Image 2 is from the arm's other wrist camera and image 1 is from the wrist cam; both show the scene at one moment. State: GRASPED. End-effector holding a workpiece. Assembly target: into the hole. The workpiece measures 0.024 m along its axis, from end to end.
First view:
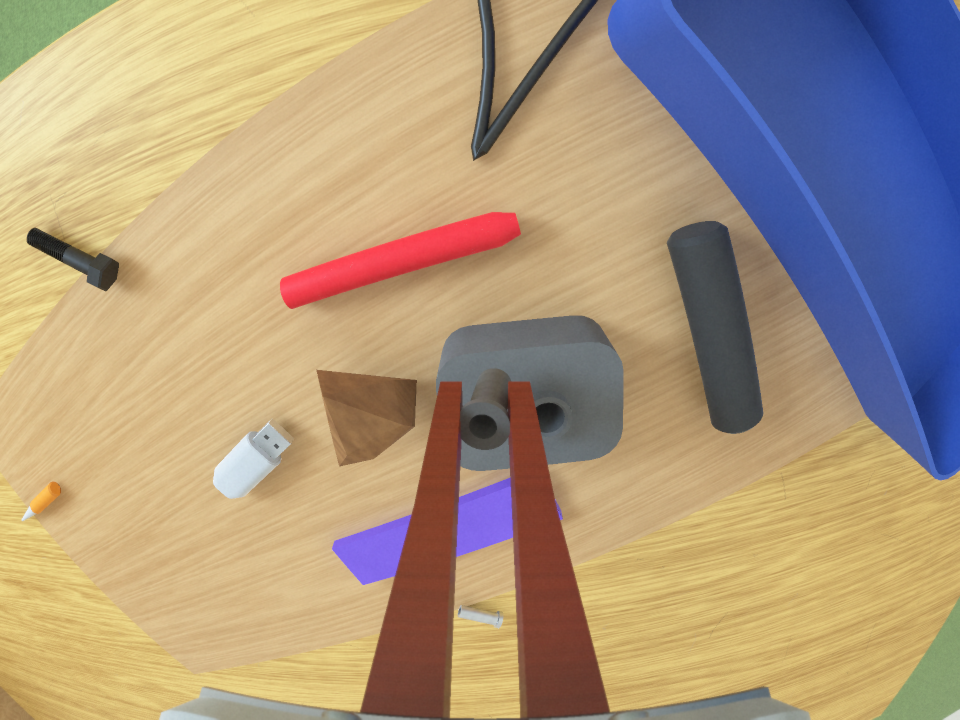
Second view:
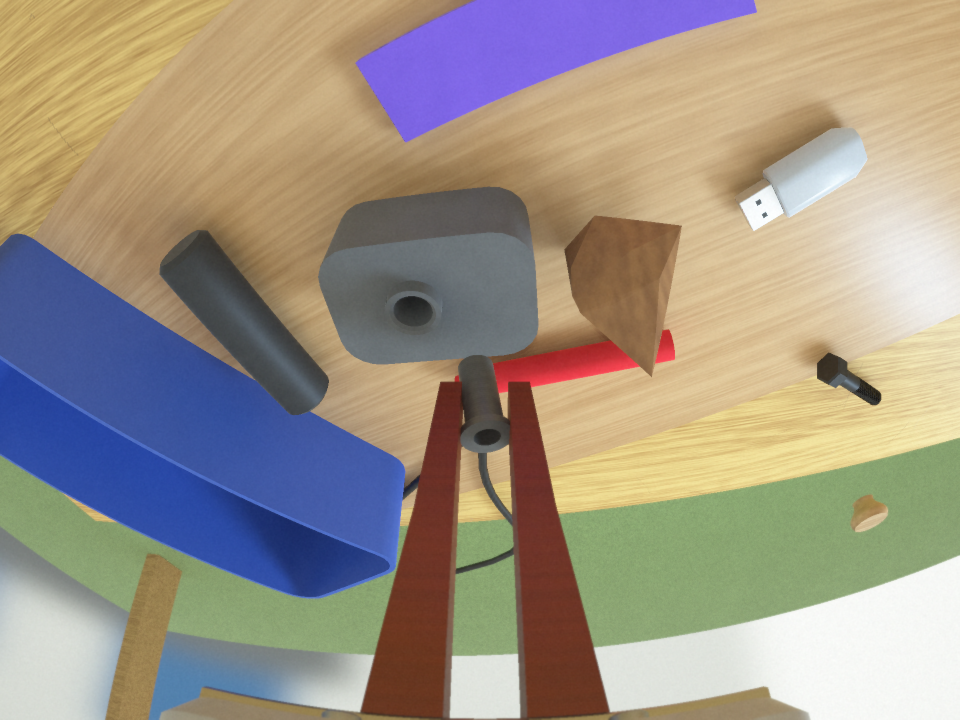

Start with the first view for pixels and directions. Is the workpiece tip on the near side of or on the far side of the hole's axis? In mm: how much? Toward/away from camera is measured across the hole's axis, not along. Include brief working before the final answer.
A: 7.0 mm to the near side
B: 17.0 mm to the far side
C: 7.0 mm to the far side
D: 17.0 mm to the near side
The first view: tip at (494, 384), hole at (547, 419)
The second view: tip at (475, 367), hole at (412, 313)
Let g be the gap along the axis, d the offset away from the first view's camera, and s the offset to the right in the first view
s ≈ -14.1 mm
In the first view it looks -12.9 mm out along the axis: 0.5 g + 0.86 d + 0.08 s = -12.9
In the second view it looks 11.8 mm out along the axis: 0.65 g - 0.71 d + 0.28 s = 11.8
Solving: g = 5.7 mm, d = -17.0 mm
So: D

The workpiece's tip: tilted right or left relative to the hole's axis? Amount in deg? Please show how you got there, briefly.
Tip at (494, 384)
20 mm back along its center line: (485, 418)
If it were straight, that would be at (495, 419)
The difference has a component of 10.5 px left
At about 4.06 px/mm, that's 10.5 / 4.06 = 2.6 mm
Its rear end leans asin(2.6 / 20) = 7° that way, so its tip points right
So: Right, 7 degrees
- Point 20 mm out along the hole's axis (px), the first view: (555, 455)
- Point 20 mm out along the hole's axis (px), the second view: (404, 368)
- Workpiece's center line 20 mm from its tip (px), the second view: (485, 424)
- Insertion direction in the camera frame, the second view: [0.00, -0.72, 0.70]
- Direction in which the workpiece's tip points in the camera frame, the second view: [-0.13, -0.71, 0.69]
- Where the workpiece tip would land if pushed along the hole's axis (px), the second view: (475, 353)
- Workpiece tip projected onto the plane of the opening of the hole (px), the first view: (494, 375)

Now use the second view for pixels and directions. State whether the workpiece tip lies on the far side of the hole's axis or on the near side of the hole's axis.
Far side

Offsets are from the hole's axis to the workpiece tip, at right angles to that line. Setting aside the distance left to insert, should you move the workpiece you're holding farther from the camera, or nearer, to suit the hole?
Nearer
